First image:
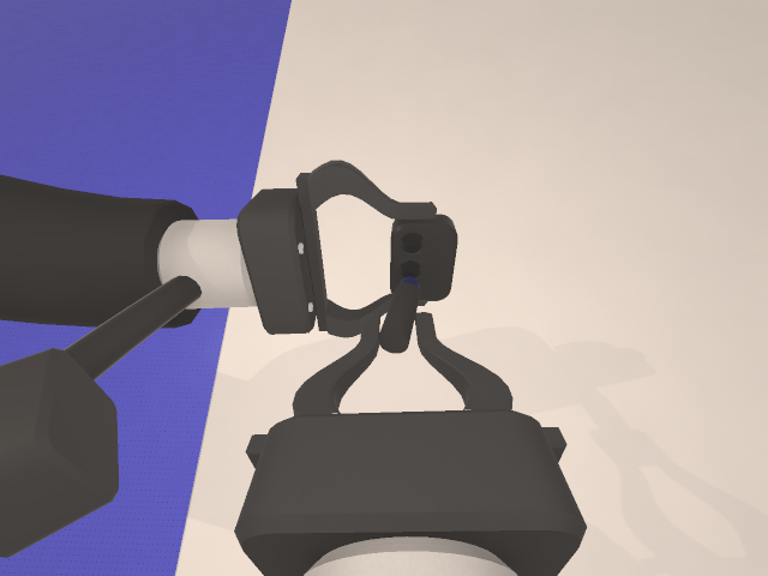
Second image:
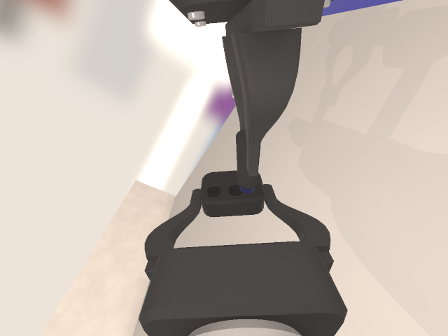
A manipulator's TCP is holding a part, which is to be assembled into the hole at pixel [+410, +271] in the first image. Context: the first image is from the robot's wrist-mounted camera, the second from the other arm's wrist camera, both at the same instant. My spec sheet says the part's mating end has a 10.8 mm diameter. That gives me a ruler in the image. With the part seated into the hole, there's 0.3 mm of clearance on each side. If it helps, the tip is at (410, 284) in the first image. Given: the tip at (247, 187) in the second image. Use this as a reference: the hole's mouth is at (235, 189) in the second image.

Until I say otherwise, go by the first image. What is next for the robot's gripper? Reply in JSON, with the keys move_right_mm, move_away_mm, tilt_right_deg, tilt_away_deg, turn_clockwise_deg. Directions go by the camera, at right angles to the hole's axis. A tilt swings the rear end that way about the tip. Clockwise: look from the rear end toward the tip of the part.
{"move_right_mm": 0.4, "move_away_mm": -8.2, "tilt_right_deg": 9, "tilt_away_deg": 1, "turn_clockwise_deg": 0}
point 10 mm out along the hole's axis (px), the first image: (410, 280)
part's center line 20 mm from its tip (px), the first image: (403, 305)
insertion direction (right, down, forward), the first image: [0.07, -0.55, 0.84]
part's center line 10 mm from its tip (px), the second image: (247, 179)
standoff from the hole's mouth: 1 mm
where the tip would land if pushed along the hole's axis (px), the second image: (247, 188)
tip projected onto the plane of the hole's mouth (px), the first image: (410, 283)
